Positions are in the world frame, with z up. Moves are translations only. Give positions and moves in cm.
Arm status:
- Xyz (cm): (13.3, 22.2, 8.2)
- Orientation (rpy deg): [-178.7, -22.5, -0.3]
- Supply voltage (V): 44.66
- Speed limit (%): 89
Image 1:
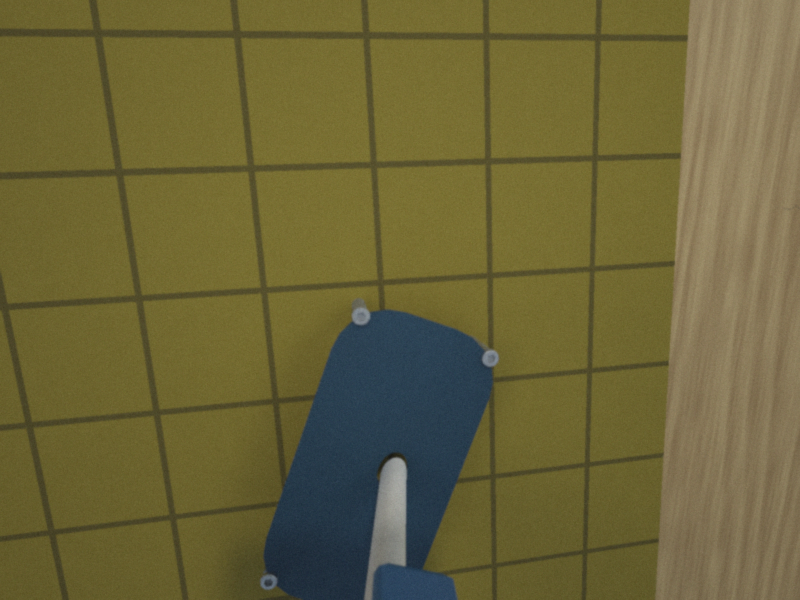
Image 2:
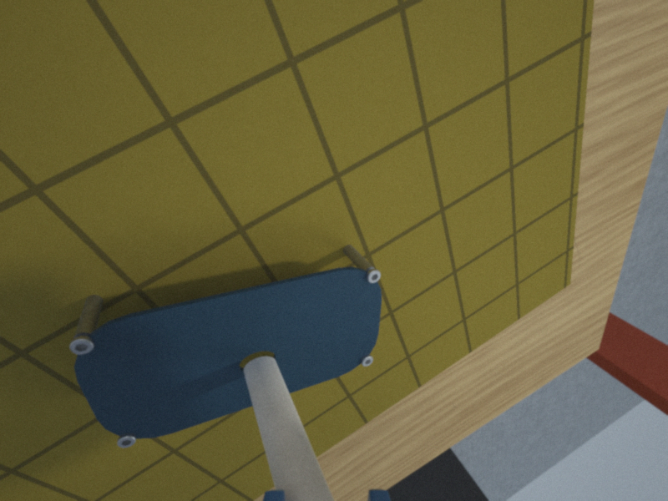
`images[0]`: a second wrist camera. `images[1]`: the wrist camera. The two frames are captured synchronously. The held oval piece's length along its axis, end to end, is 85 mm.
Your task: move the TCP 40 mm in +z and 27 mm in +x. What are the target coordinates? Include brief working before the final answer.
Now at (13.3, 22.2, 8.2)
Move by (2.7, 0.0, 4.0)
x: 13.3 + 2.7 = 16.0
y: 22.2 + 0.0 = 22.2
z: 8.2 + 4.0 = 12.2
=> (16.0, 22.2, 12.2)
